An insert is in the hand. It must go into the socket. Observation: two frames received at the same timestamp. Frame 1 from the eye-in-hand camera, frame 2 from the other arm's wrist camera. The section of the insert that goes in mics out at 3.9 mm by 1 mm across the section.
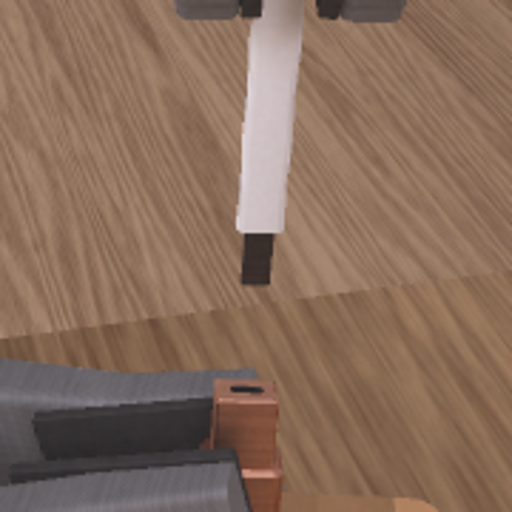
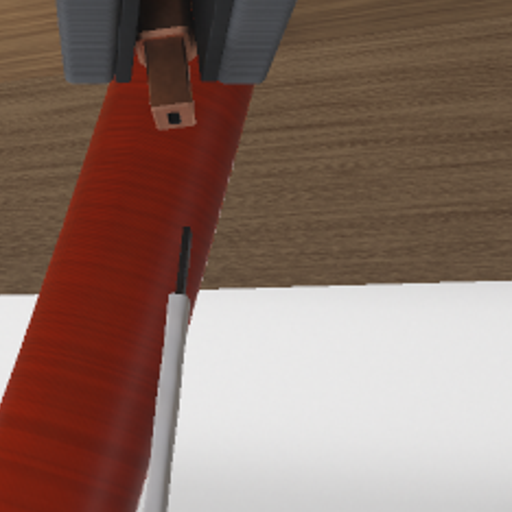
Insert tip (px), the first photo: (255,283)
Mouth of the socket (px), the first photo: (246,389)
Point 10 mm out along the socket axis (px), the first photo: (252,326)
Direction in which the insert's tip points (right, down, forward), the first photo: [-0.01, 0.83, 0.55]
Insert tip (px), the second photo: (187,230)
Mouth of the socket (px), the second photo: (174,118)
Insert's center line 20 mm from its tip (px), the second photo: (171,376)
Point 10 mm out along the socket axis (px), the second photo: (182,184)
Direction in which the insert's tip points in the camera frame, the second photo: [0.16, -0.93, 0.33]
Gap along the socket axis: 16.7 mm
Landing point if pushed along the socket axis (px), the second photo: (174,118)
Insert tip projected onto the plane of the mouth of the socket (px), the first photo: (246,389)
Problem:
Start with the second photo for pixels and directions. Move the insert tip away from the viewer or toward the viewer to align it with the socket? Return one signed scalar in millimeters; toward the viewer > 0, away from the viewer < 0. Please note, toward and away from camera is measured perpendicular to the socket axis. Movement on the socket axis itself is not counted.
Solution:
-0.1
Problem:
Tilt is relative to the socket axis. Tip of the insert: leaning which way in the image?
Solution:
Right
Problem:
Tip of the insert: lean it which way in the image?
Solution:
Left
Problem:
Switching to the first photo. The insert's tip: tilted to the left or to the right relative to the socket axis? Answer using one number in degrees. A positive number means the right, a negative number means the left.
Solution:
0
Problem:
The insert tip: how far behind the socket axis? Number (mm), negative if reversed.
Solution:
0.0
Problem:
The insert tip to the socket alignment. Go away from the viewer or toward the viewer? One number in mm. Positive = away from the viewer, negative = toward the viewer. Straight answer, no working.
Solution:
0.0
